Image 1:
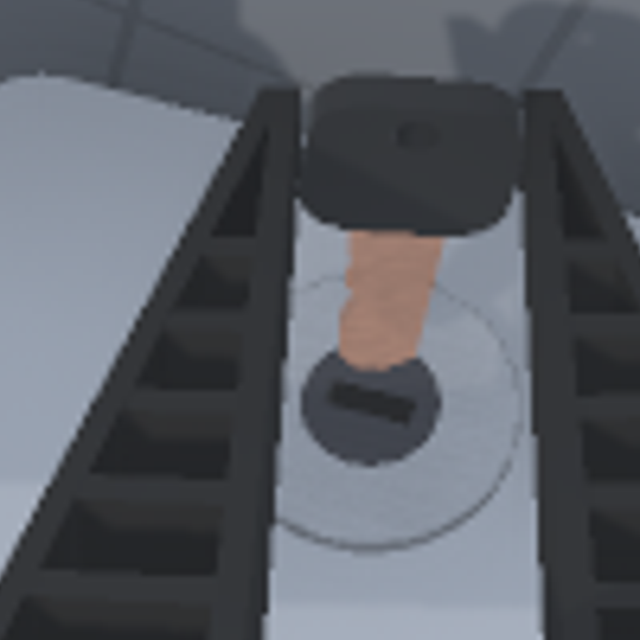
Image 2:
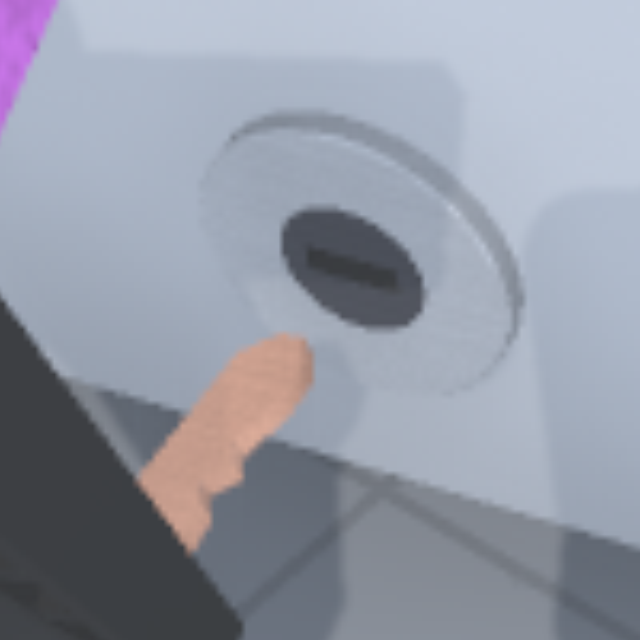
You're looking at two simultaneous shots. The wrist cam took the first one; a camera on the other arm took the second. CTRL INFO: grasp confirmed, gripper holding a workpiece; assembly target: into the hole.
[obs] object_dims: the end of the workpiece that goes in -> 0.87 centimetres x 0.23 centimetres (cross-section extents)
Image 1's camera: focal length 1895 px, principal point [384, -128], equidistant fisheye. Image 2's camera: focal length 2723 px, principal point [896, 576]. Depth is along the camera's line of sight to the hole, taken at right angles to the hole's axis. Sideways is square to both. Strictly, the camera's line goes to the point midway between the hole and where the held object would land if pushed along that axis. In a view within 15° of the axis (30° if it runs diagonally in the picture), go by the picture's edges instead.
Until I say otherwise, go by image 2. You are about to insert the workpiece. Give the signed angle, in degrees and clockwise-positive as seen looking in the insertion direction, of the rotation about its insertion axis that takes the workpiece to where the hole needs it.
+15°
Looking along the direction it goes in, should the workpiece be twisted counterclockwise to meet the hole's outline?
No.
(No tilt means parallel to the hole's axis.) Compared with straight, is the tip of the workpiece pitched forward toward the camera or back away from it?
The tip is pitched forward toward the camera.
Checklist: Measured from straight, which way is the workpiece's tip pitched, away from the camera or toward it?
The tip is pitched 7° toward the camera.
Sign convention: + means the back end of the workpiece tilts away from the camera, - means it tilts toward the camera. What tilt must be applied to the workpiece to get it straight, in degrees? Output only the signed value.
-7
